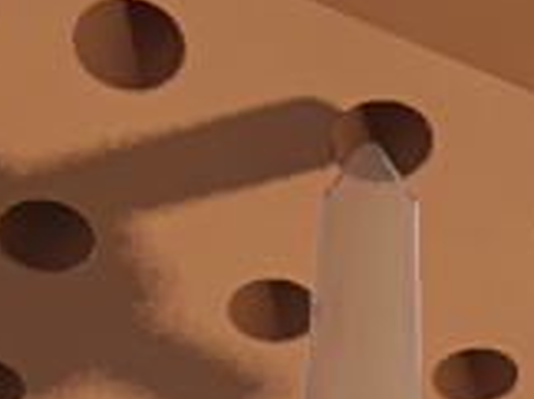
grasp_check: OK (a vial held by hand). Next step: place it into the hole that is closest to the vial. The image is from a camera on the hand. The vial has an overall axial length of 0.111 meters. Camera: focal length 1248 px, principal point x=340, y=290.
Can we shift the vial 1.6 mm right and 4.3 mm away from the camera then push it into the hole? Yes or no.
No. Swing the vial's back end 3° right and 4° toward the camera, pivoting on its tip. Then make that move, and guide it straight in.
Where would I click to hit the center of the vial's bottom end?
x=370, y=151
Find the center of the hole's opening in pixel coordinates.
x=380, y=144
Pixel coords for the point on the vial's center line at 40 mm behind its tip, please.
x=363, y=380
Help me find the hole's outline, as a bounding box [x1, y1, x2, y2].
[329, 101, 432, 184]
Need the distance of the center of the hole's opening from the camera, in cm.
18.3 cm
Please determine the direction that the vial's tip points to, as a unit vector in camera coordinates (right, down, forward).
[0.04, -0.75, 0.66]
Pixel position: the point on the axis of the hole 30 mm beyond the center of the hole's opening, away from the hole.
x=389, y=288
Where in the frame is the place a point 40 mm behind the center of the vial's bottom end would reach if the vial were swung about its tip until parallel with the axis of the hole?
x=381, y=365
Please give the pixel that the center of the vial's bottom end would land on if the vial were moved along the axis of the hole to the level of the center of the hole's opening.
x=368, y=121
